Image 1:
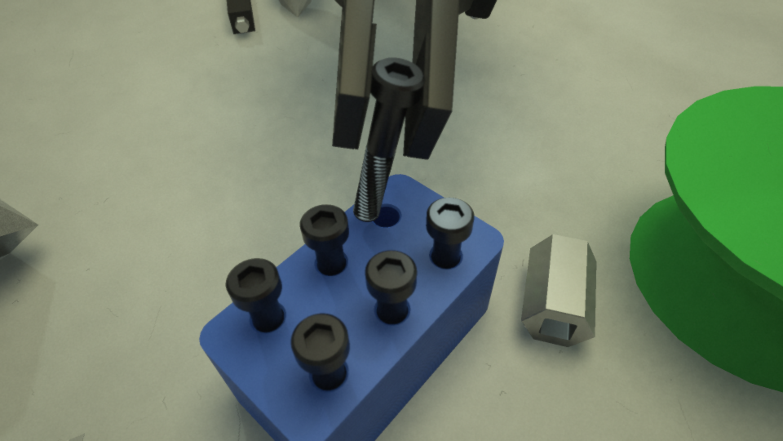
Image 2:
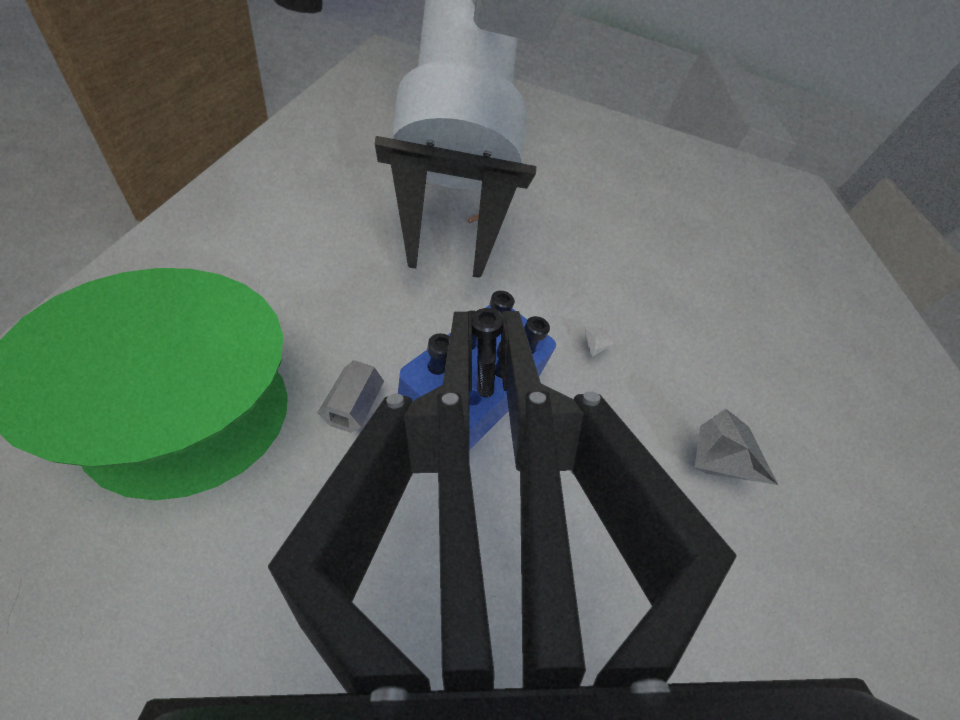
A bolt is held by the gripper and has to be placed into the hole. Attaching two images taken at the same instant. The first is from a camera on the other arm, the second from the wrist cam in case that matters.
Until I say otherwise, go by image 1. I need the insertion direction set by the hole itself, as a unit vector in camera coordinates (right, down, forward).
[0.02, 0.64, 0.76]
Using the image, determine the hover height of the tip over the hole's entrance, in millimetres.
3.5
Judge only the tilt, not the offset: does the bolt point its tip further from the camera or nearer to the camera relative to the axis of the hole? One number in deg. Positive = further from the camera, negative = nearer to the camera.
+1
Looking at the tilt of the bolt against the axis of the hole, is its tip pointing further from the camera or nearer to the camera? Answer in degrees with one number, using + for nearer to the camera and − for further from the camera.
-1
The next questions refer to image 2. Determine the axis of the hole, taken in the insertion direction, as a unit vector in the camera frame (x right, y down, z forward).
[-0.21, 0.59, 0.78]
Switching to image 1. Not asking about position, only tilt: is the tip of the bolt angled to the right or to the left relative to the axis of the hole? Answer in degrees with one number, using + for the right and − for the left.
-12
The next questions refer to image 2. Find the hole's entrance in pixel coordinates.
(472, 396)
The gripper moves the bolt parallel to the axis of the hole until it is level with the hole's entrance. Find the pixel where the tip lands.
(484, 394)
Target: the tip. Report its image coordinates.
(486, 390)
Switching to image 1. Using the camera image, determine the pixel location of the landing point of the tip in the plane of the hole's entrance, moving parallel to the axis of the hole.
(366, 220)
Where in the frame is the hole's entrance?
(385, 215)
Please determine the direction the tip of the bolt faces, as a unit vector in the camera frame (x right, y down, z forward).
[-0.19, 0.63, 0.75]
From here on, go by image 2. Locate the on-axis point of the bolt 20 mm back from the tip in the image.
(486, 365)
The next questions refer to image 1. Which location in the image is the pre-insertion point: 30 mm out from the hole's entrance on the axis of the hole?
(382, 140)
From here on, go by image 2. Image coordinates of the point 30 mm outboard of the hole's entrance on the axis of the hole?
(486, 358)
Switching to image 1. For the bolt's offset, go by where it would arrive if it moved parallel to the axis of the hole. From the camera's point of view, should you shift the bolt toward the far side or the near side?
The far side
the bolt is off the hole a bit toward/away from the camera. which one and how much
toward, 1.3 mm
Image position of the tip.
(365, 212)
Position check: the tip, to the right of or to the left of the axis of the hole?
left
